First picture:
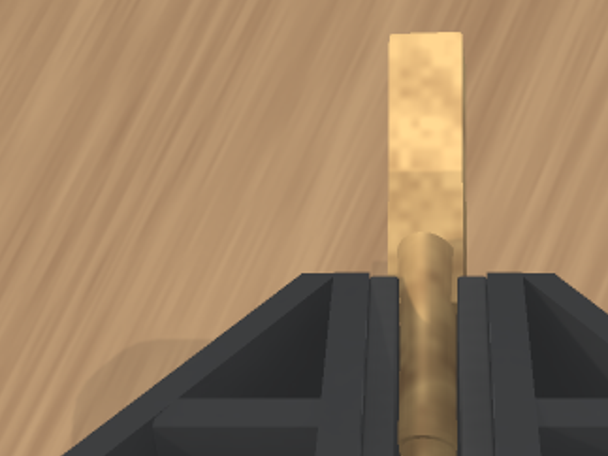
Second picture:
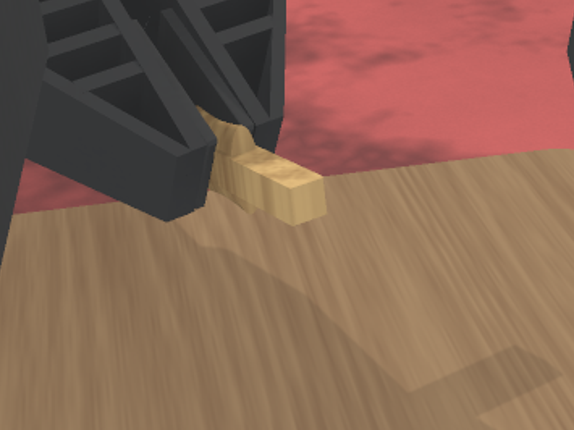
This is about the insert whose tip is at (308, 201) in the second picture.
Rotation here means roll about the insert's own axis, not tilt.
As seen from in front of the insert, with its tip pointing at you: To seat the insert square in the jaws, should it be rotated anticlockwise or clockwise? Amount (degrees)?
4° anticlockwise
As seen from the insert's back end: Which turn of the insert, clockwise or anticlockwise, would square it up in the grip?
Clockwise
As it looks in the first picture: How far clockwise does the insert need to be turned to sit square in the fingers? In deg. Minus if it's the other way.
+4
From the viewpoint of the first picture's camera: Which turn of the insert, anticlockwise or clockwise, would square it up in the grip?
Clockwise
